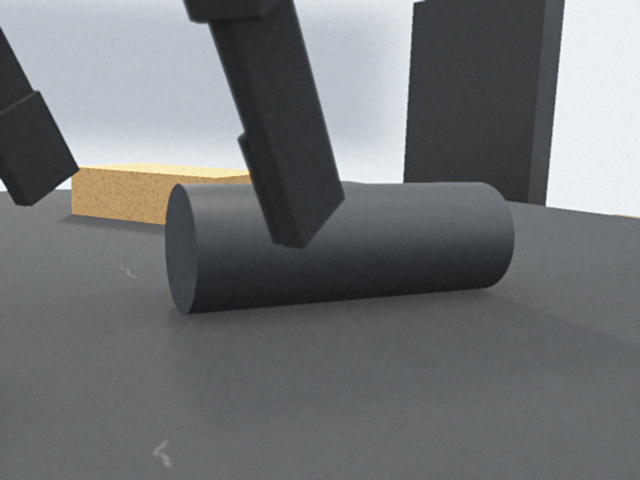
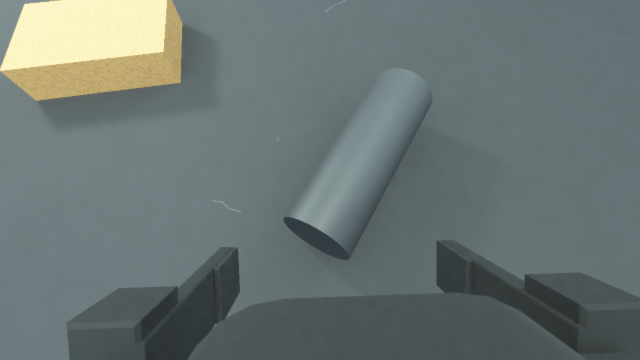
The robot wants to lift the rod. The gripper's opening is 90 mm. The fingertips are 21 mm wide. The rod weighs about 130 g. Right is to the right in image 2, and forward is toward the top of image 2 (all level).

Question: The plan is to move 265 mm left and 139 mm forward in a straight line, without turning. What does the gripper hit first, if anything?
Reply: The rod
